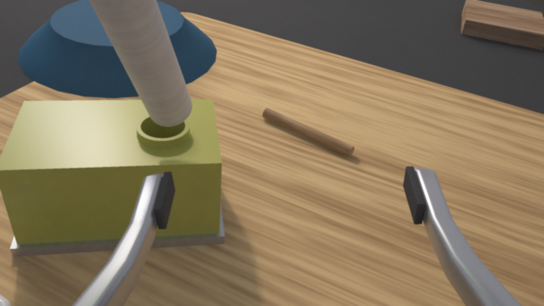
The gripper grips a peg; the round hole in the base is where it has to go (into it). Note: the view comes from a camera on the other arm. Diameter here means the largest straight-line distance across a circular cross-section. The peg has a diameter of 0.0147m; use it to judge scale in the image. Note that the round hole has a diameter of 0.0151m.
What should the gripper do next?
Tilt the peg's rear end 12 degrees right and 27 degrees farther from the camera, pivoting on its tip. Move the peg 2.7 mm left and 2.3 mm farther from the camera. Then guide it straight in.
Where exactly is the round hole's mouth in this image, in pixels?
[163, 125]
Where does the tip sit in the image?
[170, 107]
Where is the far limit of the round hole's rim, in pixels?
[162, 114]
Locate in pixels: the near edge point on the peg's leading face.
[173, 126]
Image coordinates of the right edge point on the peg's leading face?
[192, 104]
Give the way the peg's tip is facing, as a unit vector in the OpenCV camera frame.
[0.04, 0.43, 0.90]
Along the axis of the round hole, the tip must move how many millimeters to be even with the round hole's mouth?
8.8 mm
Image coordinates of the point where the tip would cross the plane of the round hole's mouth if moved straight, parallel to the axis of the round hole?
[171, 129]
